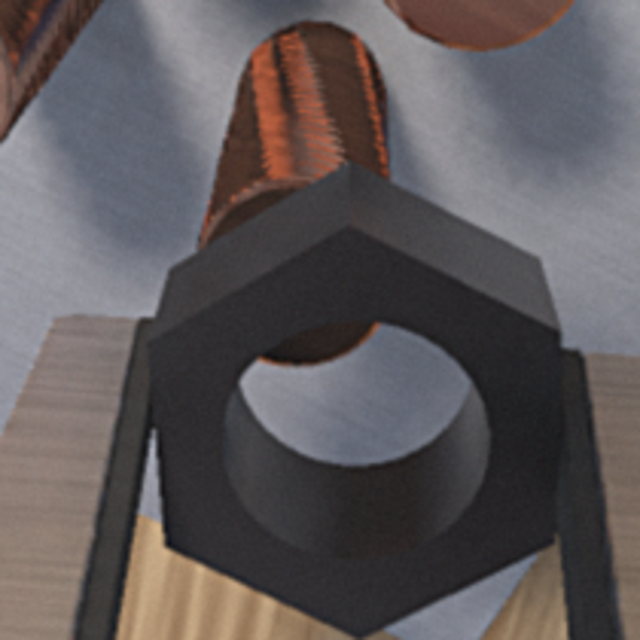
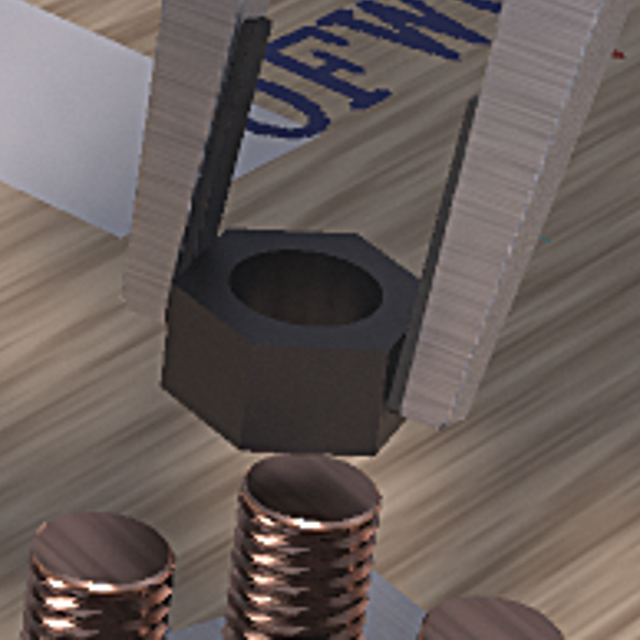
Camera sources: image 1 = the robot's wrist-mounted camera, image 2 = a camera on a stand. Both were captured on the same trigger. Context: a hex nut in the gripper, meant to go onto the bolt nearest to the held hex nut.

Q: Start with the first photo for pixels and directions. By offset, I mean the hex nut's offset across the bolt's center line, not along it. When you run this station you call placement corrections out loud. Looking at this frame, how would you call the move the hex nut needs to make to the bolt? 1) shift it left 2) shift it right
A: 1
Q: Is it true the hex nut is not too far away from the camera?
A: No
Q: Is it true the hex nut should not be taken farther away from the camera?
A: Yes
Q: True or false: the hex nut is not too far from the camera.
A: False
